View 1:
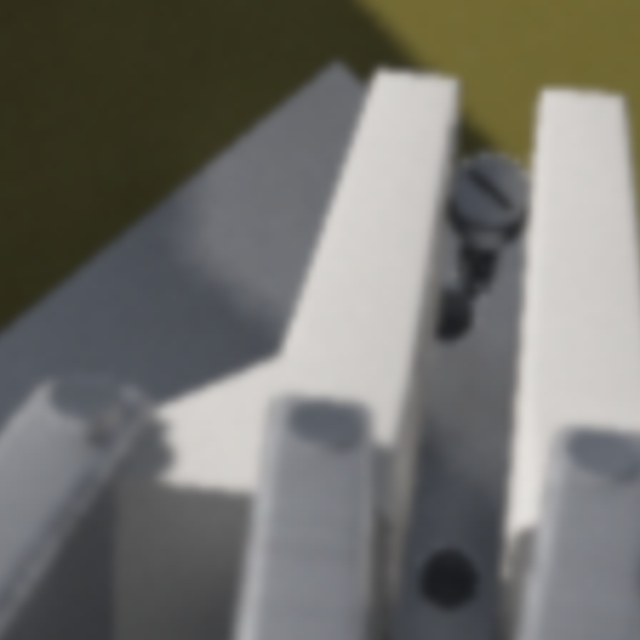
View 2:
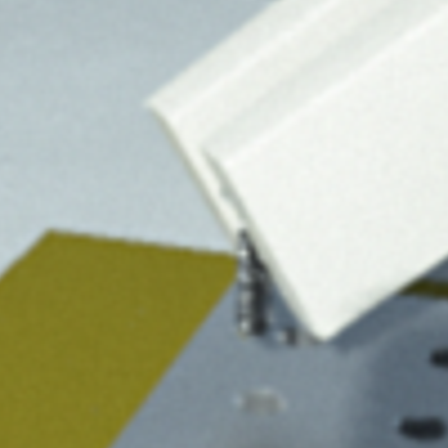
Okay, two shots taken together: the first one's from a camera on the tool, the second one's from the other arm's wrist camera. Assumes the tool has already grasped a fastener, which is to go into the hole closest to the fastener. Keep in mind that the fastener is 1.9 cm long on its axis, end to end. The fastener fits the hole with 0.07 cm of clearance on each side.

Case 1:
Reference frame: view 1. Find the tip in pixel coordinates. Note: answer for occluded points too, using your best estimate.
[473, 281]

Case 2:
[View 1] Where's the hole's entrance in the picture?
[448, 314]

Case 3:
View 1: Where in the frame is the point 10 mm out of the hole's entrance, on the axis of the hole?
[451, 271]

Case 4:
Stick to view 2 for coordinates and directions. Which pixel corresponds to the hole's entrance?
[261, 401]

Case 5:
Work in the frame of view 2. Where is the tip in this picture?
[253, 332]

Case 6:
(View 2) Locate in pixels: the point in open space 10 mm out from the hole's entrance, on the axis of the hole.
[265, 317]

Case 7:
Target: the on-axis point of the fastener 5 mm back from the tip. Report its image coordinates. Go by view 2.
[254, 289]

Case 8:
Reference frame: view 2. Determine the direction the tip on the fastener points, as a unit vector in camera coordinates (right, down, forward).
[0.02, 0.86, 0.50]

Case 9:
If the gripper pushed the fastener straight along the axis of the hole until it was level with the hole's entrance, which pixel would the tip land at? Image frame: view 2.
[250, 394]

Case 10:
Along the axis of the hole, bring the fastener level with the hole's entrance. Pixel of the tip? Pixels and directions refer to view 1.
[470, 313]

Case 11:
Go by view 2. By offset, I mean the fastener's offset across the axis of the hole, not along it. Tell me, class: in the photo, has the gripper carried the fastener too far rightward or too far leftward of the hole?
It has carried it too far leftward.

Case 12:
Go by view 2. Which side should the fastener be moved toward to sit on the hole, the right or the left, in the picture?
right

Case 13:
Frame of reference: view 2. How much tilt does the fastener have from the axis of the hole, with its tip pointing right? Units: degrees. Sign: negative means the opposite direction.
1.1

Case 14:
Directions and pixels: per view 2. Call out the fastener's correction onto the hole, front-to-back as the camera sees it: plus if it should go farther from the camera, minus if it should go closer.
-1.8 mm

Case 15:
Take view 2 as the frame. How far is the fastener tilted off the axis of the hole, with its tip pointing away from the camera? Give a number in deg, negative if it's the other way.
-2.3
